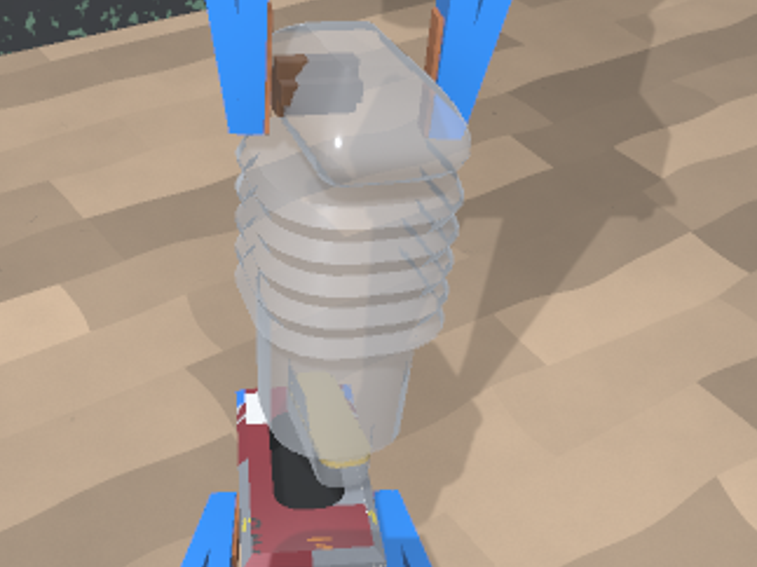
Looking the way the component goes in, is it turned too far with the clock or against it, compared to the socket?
Against it
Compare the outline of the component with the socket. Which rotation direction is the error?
Counterclockwise
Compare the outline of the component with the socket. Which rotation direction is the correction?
Clockwise
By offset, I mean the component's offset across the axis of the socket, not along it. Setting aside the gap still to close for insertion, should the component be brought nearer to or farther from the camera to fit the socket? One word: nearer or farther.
farther
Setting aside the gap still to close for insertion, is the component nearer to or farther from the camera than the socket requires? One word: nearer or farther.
nearer
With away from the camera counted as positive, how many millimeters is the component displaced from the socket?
-1.9 mm
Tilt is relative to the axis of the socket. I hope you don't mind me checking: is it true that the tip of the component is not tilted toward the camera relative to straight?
Yes
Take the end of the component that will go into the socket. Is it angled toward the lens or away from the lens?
Away from the lens
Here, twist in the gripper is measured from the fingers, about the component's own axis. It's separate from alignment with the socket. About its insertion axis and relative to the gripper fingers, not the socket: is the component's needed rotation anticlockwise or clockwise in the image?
clockwise
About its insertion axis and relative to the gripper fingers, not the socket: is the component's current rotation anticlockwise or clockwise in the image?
anticlockwise
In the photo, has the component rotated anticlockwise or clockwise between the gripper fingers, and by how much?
It has rotated 11.5° anticlockwise between the fingers.
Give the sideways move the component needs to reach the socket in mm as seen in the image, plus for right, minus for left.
-3.3 mm
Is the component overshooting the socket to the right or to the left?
right
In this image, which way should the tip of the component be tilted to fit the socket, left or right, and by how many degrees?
Right, 3.4 degrees
